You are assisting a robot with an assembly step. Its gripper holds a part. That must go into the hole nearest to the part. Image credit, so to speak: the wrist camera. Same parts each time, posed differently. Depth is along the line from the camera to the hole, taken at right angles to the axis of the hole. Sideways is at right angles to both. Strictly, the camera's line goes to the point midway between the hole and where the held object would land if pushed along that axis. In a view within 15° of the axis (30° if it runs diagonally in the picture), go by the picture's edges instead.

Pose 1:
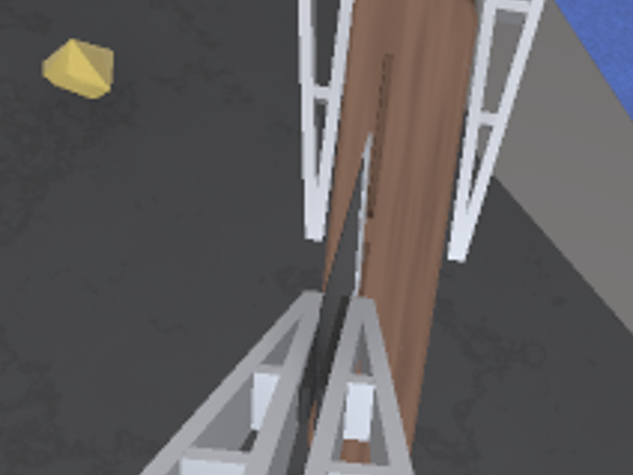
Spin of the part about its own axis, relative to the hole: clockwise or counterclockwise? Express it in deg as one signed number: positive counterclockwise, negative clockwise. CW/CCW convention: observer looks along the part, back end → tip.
2
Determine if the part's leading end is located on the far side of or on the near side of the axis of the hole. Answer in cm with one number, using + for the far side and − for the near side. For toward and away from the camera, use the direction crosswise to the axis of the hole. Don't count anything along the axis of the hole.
1.01
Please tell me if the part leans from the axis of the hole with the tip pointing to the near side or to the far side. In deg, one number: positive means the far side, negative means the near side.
-8
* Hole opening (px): [378, 139]

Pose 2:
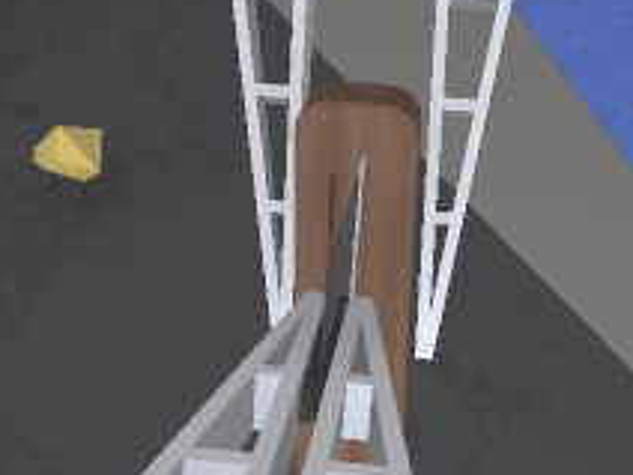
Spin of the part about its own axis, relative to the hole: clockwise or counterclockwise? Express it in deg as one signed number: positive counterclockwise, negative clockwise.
-3
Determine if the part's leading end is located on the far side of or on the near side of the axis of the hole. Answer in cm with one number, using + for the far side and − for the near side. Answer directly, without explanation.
-0.67
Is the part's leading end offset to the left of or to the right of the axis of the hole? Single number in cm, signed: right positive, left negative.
0.33
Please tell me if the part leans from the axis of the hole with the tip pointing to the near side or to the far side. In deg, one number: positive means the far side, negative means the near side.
0
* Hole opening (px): [332, 255]

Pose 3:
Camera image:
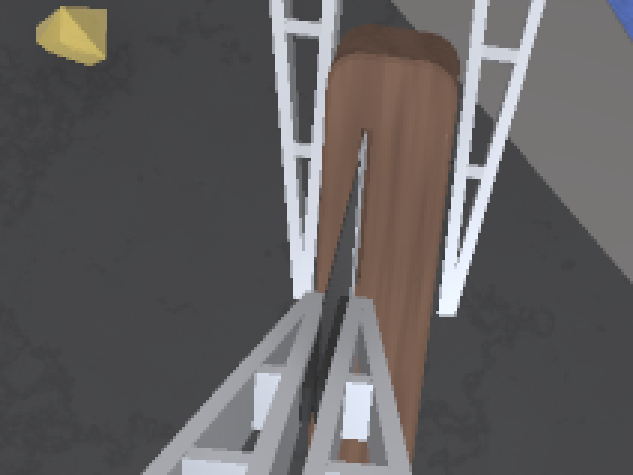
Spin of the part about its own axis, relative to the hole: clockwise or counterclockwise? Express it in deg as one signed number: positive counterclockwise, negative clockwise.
0
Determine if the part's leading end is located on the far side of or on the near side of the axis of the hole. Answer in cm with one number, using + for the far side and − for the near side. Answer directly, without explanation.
0.00
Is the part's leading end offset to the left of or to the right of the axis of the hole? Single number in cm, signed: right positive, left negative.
0.00
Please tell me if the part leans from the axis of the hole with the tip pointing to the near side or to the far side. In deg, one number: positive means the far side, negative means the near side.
0
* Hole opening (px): [360, 211]

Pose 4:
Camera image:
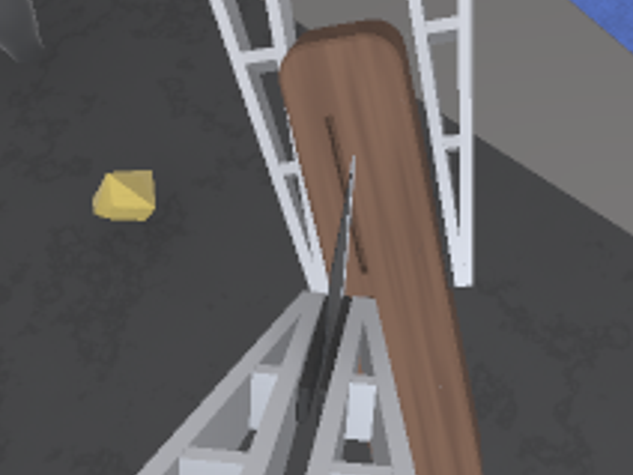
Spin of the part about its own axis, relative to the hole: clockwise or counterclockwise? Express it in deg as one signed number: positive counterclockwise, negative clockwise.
-17
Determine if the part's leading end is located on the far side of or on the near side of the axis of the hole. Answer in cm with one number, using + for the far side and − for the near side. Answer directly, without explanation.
0.38
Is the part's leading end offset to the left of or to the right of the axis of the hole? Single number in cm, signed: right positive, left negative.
0.21
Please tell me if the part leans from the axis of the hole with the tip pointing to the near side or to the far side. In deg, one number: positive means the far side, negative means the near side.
1
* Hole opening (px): [347, 198]

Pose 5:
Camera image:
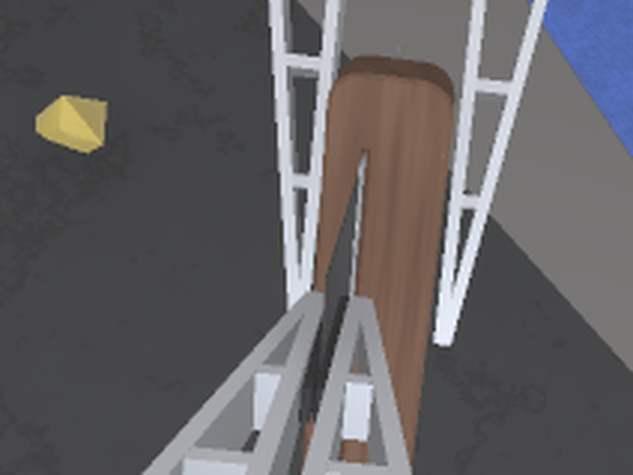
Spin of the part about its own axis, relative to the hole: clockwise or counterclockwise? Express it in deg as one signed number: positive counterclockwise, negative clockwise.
0
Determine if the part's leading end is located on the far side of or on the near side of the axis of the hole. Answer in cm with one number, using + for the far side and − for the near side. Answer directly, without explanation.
0.00
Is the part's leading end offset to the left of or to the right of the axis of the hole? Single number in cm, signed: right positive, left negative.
0.00
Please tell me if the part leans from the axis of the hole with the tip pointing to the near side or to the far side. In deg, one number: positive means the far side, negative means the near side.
0
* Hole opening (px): [358, 232]

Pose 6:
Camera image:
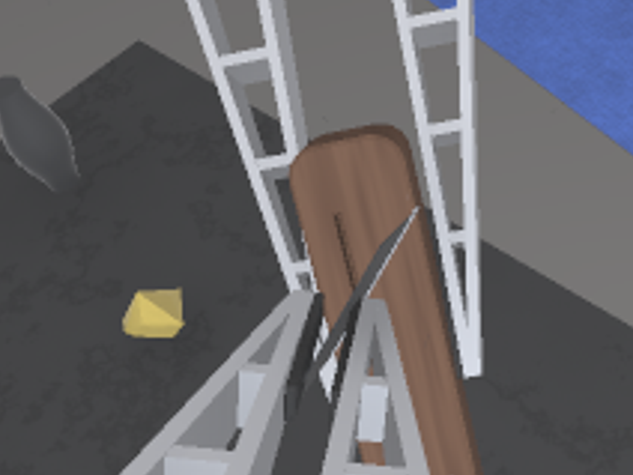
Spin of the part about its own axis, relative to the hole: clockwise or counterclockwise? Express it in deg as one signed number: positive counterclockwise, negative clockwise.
-42
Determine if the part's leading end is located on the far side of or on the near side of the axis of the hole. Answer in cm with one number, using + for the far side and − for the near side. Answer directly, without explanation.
-0.66
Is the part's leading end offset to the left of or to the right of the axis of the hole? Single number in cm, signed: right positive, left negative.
0.27
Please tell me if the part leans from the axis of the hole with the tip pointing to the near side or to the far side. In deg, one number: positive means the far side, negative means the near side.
6
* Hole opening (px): [355, 291]

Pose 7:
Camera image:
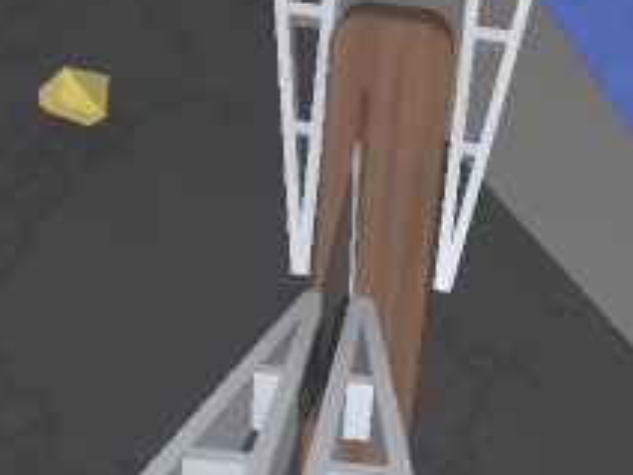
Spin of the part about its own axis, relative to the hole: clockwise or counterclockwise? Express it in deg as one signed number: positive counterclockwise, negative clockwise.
2
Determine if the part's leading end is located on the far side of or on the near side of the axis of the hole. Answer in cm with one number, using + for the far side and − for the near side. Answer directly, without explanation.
0.61
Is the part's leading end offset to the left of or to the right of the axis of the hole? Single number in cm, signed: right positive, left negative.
0.17
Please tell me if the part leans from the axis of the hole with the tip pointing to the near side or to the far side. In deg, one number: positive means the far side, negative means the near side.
-3
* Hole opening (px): [359, 175]

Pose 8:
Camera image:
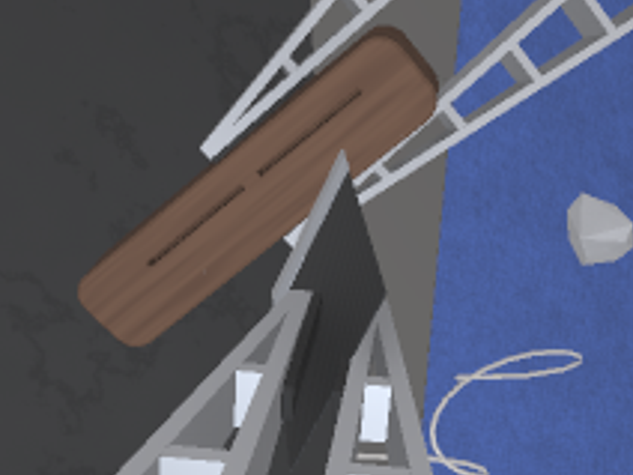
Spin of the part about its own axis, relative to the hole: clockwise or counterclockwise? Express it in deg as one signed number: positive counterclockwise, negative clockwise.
23
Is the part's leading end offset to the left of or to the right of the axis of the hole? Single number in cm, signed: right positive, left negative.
0.69
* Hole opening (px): [308, 133]
